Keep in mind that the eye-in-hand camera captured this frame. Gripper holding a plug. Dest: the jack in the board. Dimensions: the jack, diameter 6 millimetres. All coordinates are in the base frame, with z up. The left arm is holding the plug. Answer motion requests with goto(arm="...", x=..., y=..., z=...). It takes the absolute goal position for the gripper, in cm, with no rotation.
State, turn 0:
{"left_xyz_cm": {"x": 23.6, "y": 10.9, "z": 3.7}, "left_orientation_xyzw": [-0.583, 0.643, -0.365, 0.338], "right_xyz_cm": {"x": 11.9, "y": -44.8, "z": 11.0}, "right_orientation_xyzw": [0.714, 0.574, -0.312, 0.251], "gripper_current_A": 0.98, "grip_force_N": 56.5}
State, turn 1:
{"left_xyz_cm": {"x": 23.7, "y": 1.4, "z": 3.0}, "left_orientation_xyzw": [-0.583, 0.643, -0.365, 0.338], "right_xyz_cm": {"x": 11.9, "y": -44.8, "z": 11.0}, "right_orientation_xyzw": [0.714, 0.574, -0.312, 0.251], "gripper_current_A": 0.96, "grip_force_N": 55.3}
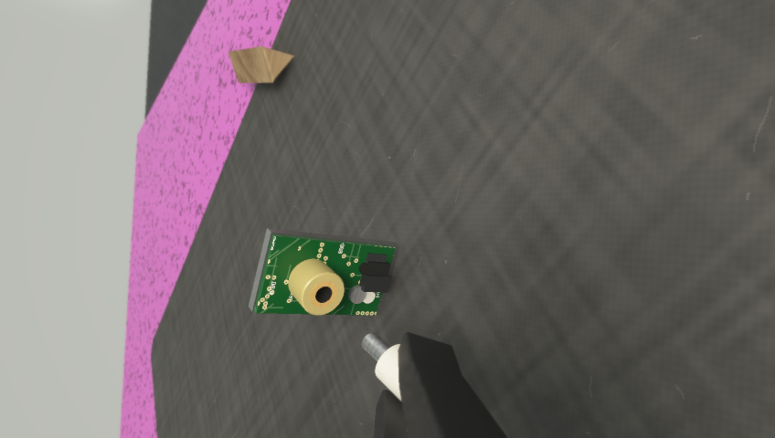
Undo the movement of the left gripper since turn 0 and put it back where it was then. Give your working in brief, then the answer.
Now at {"x": 23.7, "y": 1.4, "z": 3.0}
Move by {"x": -0.1, "y": 9.5, "z": 0.7}
x: 23.7 - 0.1 = 23.6
y: 1.4 + 9.5 = 10.9
z: 3.0 + 0.7 = 3.7
So: goto(arm="left", x=23.6, y=10.9, z=3.7)
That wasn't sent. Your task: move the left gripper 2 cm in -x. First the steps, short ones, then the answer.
Now at {"x": 23.7, "y": 1.4, "z": 3.0}
Move by {"x": -2.0, "y": 0.0, "z": 0.0}
x: 23.7 - 2.0 = 21.7
y: 1.4 + 0.0 = 1.4
z: 3.0 + 0.0 = 3.0
So: goto(arm="left", x=21.7, y=1.4, z=3.0)
